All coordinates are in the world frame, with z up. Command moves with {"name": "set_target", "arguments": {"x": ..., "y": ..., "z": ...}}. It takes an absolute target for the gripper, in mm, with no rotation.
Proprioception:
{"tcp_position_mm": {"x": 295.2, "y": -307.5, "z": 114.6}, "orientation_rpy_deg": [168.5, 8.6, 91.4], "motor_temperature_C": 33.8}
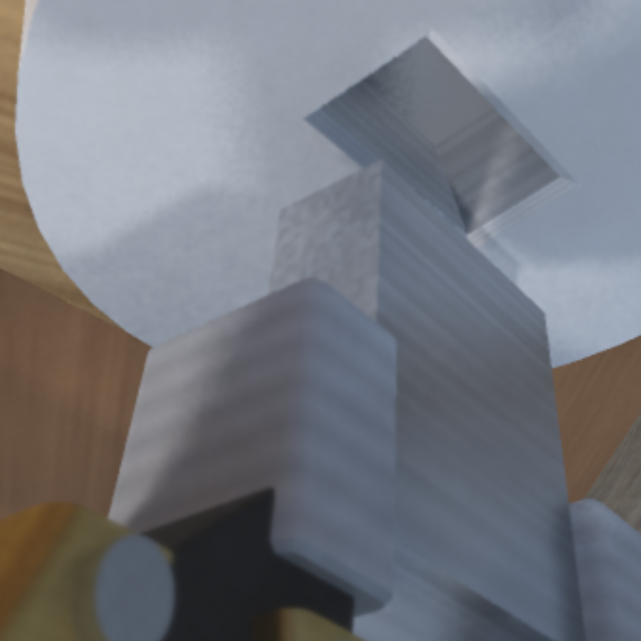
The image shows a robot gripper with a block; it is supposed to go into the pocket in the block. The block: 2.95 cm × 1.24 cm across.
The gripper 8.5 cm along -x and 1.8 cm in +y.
{"name": "set_target", "arguments": {"x": 210.2, "y": -289.5, "z": 114.6}}
